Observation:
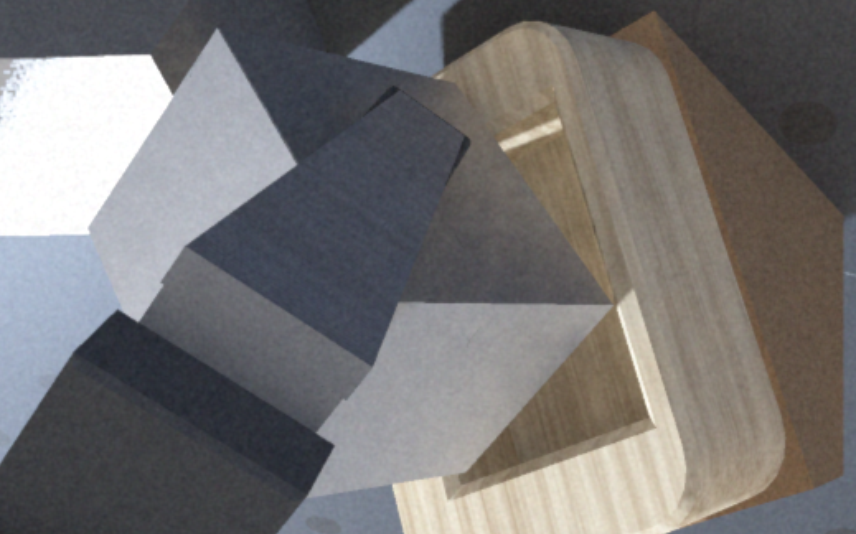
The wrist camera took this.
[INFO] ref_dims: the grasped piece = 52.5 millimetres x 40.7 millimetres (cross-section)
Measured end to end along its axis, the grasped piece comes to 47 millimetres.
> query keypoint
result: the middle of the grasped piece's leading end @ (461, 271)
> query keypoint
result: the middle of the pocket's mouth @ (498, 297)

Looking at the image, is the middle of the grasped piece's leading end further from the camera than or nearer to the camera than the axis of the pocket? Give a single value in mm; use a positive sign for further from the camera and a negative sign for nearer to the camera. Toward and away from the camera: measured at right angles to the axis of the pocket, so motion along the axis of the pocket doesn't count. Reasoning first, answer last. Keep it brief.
Leading end at (461, 271), pocket at (498, 297)
Gap along the axis ≈ 5.6 mm
Pushed straight in, it lands at (483, 270)
Its miss has a component of 13.8 px further from the camera
Scale that way ≈ 4.31 px/mm
Offset = 13.8 / 4.31 = 3.2 mm
Answer: +3.2
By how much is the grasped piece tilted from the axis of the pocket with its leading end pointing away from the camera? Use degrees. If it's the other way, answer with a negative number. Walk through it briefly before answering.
If it were straight, the grasped piece would be seen about 44° from end-on
It's seen about 44° from end-on
Its back end leans 44 - 44 = 0°
Answer: 0
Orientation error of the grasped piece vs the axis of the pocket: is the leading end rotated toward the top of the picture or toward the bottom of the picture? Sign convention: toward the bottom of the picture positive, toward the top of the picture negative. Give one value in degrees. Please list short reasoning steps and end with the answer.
Leading end at (461, 271)
10 mm back along its center line: (417, 269)
If it were straight, that would be at (417, 273)
The difference has a component of 4.3 px toward the top of the picture
At about 6.15 px/mm, that's 4.3 / 6.15 = 0.7 mm
Its back end leans asin(0.7 / 10) = 4° that way, so its leading end points toward the bottom of the picture
Answer: +4
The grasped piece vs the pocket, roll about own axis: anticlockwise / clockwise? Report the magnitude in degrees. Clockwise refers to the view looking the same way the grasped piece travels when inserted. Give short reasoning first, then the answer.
Across its leading end, its midline runs from (396, 351) to (530, 186)
Matched to the pocket, that would run from (381, 310) to (548, 229)
So it's rolled about 23° anticlockwise
Answer: Anticlockwise, 23°
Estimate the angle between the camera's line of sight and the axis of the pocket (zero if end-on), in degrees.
42°
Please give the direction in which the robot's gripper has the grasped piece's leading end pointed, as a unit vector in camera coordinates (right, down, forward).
[0.55, 0.12, 0.83]
